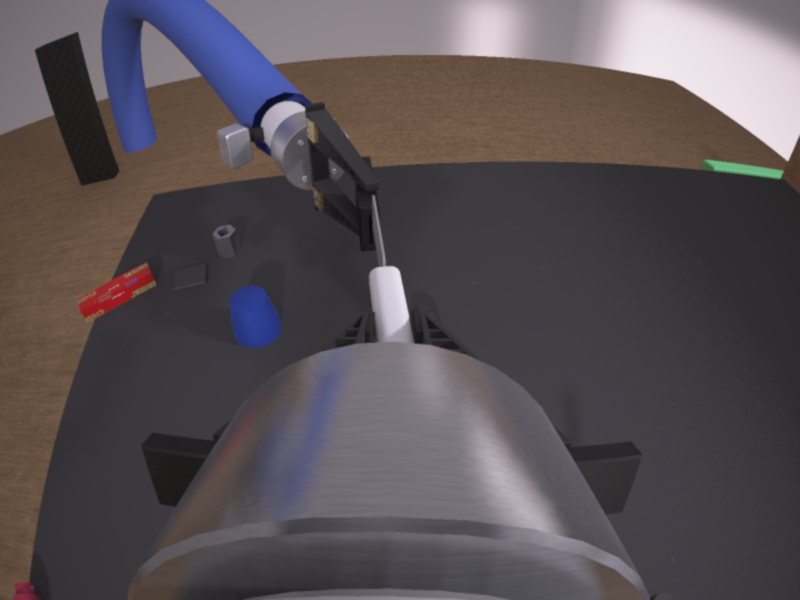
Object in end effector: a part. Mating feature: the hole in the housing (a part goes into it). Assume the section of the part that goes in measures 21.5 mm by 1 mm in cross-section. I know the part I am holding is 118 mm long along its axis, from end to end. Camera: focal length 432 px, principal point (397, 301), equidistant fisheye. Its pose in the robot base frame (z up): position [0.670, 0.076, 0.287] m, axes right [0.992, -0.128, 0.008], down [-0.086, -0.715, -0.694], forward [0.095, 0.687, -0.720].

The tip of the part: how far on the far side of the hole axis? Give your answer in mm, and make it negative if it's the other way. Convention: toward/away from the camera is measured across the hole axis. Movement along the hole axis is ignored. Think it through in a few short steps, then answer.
Leading end at (372, 205), hole at (370, 229)
Gap along the axis ≈ 11.5 mm
Pushed straight in, it lands at (371, 195)
Its miss has a component of 33.5 px closer to the camera
Scale that way ≈ 1.4 px/mm
Offset = 33.5 / 1.4 = 23.9 mm
=> -23.9
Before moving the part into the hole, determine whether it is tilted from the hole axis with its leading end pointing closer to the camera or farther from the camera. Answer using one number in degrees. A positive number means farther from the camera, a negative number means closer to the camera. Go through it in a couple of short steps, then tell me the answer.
Leading end at (372, 205)
50 mm back along its center line: (381, 258)
If it were straight, that would be at (381, 258)
The difference has a component of 0.0 px closer to the camera
At about 1.66 px/mm, that's 0.0 / 1.66 = 0.0 mm
Its tail end leans asin(0.0 / 50) = 0° that way
=> 0
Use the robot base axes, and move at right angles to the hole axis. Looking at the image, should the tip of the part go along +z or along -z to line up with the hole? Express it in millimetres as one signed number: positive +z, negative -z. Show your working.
Move right ≈ -3.3 mm, along [1.00, 0.00, 0.09]
Move farther from the camera ≈ 24.0 mm, along [0.09, -0.05, -0.99]
z: -3.3 × 0.09 + 24.0 × -0.99 = -24.1 mm
=> -24.1
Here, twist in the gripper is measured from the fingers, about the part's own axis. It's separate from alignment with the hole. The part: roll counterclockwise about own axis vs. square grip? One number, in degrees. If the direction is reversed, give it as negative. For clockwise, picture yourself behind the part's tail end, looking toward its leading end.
0
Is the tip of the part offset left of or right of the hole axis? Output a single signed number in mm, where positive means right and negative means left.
+3.3
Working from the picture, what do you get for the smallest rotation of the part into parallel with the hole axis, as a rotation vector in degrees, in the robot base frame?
[0, 0, 0]
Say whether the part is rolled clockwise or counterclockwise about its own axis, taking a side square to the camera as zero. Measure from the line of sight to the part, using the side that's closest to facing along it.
clockwise
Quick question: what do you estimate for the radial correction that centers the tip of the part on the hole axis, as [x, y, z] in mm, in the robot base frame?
[-1.1, -1.2, -24.2]
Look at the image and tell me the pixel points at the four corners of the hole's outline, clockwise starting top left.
(368, 214), (371, 214), (372, 243), (369, 244)
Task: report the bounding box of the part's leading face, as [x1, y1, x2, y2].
[372, 199, 373, 210]
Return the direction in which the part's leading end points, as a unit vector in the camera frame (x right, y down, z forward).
[-0.13, -0.68, 0.72]
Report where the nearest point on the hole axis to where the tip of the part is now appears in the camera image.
(372, 240)
